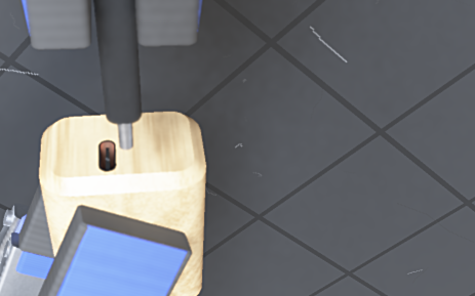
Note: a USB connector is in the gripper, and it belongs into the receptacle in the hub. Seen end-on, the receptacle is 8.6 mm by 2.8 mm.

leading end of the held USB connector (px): (125, 135)
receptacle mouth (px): (107, 155)
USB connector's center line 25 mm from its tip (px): (115, 7)
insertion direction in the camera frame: [0.02, 0.69, 0.72]
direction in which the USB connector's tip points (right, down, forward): [0.03, 0.69, 0.72]
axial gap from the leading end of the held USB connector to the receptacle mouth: 17.4 mm
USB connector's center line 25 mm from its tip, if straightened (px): (116, 7)
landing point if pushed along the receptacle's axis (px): (130, 204)
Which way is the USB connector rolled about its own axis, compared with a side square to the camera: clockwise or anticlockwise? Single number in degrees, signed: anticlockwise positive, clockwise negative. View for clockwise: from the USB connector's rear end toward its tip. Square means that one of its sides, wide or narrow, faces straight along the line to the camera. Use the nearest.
-1
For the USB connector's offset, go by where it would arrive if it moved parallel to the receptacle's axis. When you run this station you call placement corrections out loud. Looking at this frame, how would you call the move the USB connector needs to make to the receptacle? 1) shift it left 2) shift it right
1
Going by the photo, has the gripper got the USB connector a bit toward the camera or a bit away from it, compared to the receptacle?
A bit toward the camera, 14.0 mm.
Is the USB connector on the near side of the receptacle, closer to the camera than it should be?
Yes
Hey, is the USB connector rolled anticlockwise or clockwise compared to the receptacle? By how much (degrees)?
0°
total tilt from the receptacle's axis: 0°
